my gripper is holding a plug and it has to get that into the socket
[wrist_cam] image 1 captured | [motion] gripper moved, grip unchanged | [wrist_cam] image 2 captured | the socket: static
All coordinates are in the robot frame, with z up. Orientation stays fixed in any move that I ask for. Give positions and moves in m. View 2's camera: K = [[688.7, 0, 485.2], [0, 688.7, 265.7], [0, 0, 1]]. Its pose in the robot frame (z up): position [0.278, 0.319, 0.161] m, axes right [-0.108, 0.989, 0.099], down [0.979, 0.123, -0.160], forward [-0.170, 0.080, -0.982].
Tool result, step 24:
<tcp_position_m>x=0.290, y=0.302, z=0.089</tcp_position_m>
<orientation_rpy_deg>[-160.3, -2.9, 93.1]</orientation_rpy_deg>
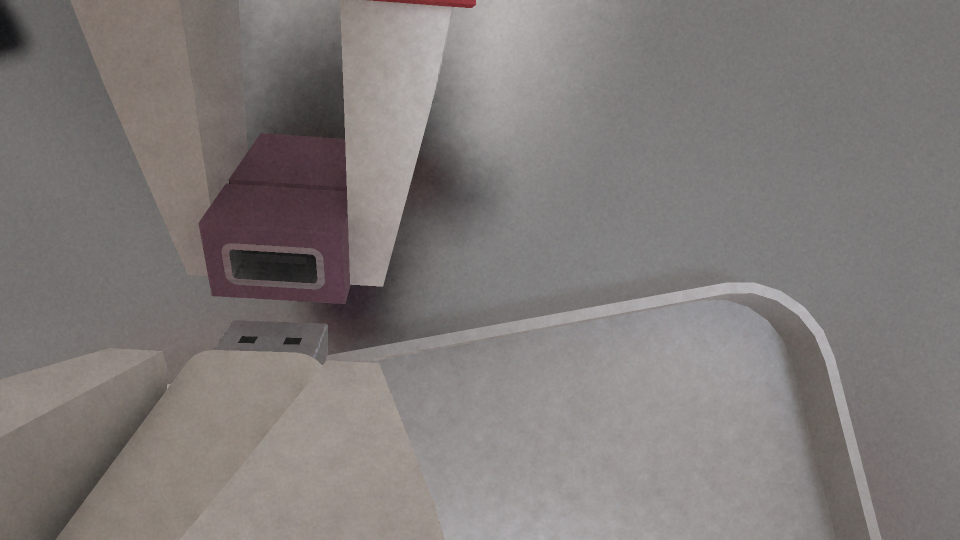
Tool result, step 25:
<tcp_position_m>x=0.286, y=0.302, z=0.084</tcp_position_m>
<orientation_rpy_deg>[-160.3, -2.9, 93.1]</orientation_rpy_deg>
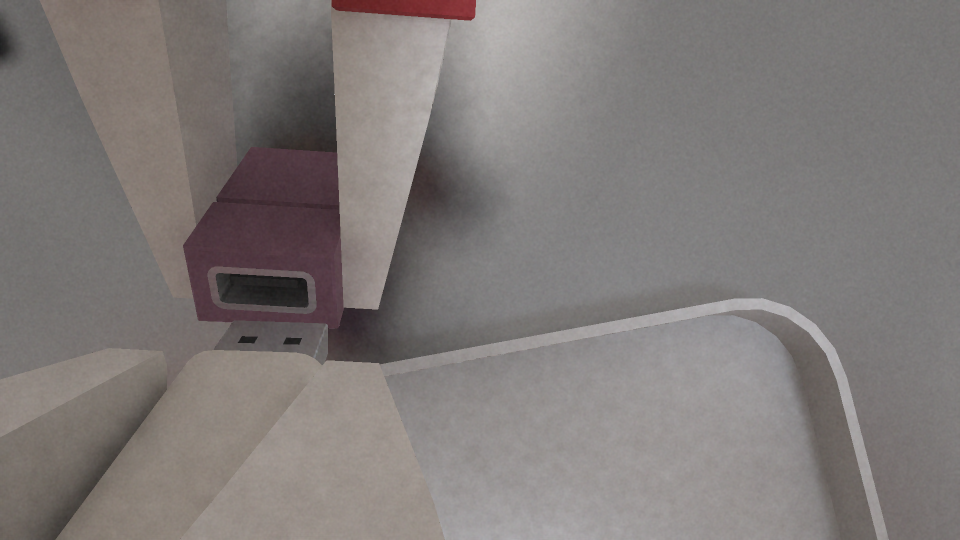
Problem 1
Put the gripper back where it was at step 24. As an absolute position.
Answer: x=0.290, y=0.302, z=0.089

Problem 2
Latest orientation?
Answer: [-160.3, -2.9, 93.1]
